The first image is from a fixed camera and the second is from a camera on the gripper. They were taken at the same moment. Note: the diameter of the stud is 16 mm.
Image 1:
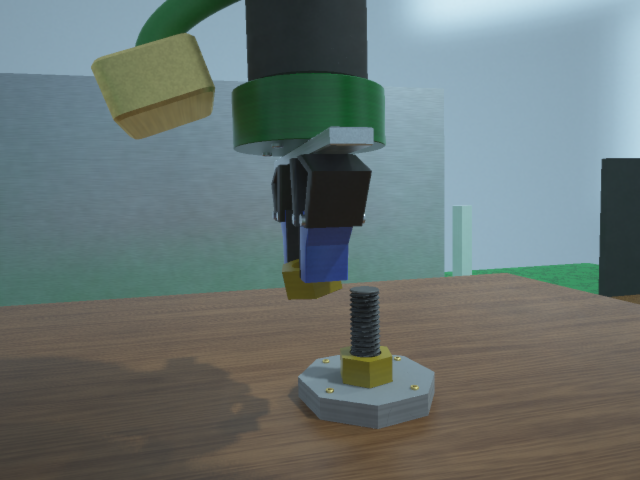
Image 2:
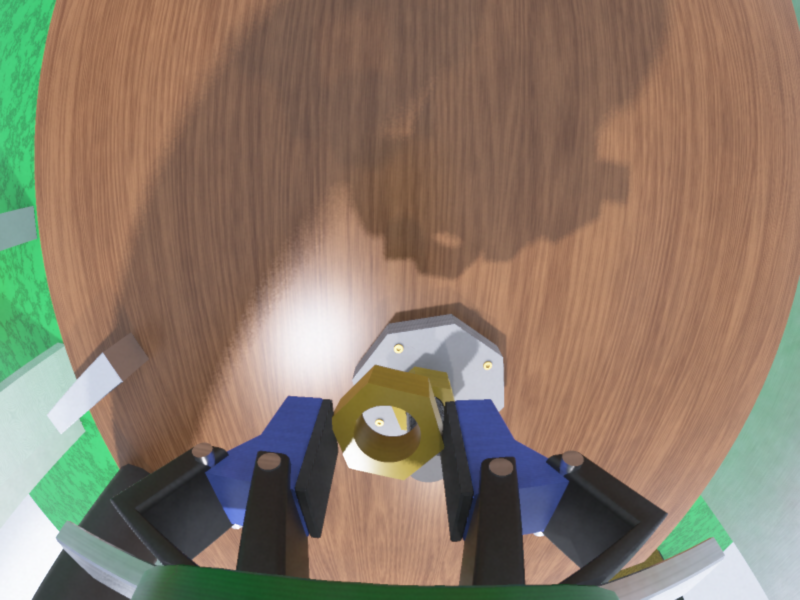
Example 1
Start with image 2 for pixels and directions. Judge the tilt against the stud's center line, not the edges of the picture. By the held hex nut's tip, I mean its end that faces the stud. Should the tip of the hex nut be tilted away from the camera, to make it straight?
No

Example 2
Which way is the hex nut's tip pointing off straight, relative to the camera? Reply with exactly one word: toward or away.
away

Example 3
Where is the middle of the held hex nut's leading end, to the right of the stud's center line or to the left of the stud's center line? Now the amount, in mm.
left, 11 mm

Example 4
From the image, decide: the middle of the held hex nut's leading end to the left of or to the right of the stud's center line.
left

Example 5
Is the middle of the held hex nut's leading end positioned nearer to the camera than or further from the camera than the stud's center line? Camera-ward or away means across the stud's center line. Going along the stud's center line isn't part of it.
nearer

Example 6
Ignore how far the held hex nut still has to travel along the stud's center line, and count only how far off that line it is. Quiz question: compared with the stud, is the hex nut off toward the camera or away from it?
Toward it
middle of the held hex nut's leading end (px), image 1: [314, 289]
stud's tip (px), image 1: [364, 288]
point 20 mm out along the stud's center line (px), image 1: [363, 250]
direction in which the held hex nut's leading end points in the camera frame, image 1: [0.20, 0.96, 0.17]
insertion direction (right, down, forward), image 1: [0.02, 1.00, 0.07]
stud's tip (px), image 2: [430, 469]
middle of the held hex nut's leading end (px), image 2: [391, 411]
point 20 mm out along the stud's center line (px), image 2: [434, 516]
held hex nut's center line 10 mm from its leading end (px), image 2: [388, 428]
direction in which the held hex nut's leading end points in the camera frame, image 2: [0.06, -0.15, 0.99]
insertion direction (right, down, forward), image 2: [0.01, -0.34, 0.94]
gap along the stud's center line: 4 mm
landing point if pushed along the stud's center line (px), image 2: [391, 402]
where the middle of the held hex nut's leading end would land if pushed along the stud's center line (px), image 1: [315, 298]

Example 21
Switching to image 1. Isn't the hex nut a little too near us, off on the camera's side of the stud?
Yes
